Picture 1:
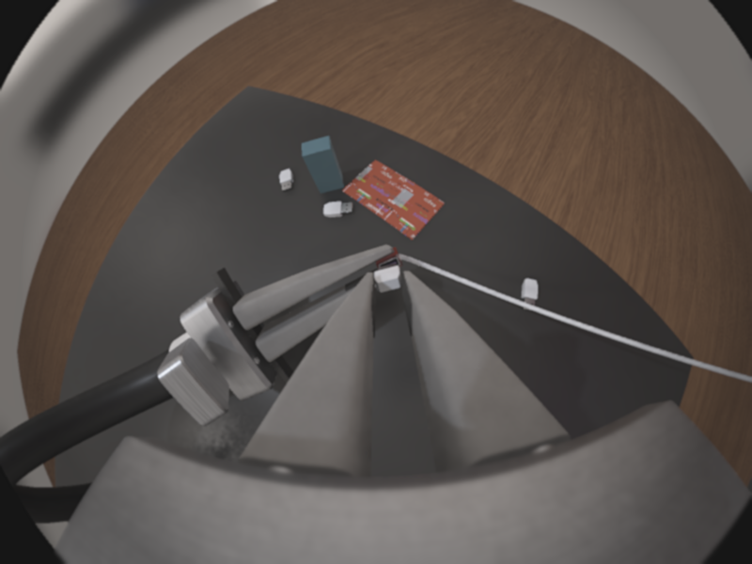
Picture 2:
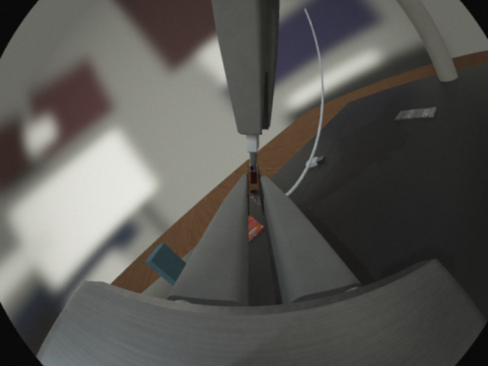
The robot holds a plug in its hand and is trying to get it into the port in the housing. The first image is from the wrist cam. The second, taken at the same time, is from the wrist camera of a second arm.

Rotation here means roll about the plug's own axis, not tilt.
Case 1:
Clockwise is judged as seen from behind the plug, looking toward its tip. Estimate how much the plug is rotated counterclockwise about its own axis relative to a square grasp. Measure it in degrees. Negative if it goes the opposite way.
12.6
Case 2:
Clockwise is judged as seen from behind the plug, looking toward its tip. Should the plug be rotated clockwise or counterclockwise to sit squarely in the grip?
Clockwise
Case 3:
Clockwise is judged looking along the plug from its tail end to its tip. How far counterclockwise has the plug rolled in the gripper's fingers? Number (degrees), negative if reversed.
12.6
